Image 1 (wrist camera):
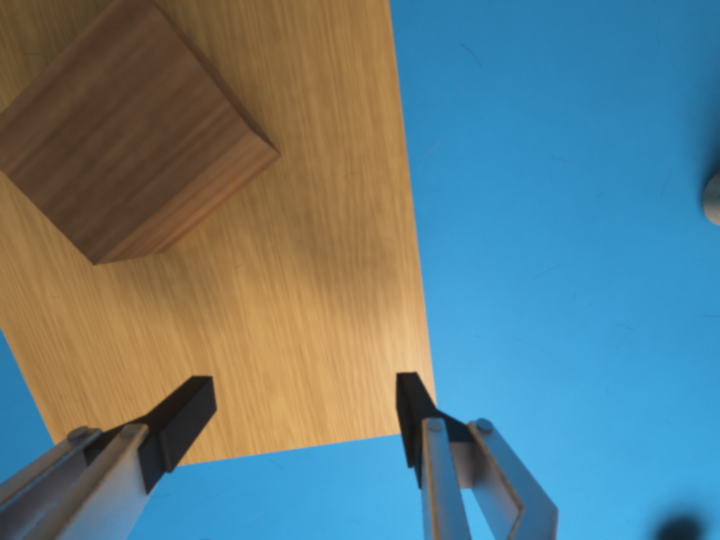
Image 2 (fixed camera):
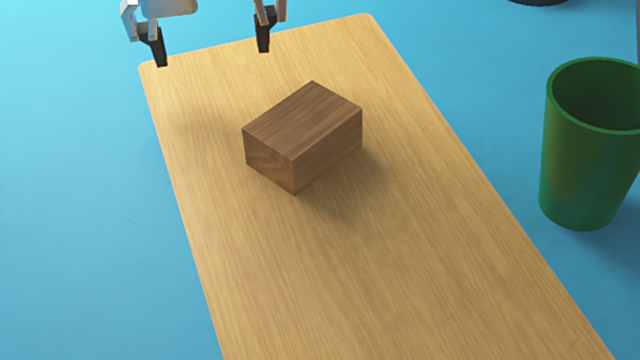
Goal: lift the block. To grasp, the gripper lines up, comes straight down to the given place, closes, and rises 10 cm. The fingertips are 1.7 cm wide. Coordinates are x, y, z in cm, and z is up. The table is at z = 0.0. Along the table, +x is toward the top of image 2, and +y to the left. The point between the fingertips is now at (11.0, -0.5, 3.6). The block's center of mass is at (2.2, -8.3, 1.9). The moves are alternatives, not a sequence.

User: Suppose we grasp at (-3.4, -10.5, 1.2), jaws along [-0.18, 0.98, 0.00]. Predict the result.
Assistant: The fingers miss it, and close on air.

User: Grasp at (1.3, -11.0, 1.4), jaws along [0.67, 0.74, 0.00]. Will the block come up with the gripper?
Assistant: No.

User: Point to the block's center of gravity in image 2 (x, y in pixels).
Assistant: (303, 136)

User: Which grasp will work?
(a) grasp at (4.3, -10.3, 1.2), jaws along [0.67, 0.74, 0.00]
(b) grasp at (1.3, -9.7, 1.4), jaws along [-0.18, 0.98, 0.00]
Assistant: (a)

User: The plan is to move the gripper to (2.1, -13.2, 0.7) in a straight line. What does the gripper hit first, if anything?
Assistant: The block

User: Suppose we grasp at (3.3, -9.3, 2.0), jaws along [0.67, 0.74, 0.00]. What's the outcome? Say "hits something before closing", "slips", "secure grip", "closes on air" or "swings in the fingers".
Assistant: secure grip

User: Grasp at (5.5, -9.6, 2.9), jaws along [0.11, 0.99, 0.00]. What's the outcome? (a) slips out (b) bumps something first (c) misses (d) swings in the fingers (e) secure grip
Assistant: a

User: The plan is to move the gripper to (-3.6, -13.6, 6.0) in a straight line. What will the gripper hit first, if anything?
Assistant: Nothing

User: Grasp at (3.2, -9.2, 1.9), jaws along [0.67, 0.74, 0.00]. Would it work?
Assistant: Yes.

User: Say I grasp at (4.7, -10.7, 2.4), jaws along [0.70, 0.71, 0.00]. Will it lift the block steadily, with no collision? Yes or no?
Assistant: Yes

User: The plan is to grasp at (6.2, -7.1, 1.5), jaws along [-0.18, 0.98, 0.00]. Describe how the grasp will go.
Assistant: It slips out as the fingers close.

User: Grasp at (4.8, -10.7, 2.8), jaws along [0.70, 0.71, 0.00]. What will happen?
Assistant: It's held firmly, and lifts cleanly.
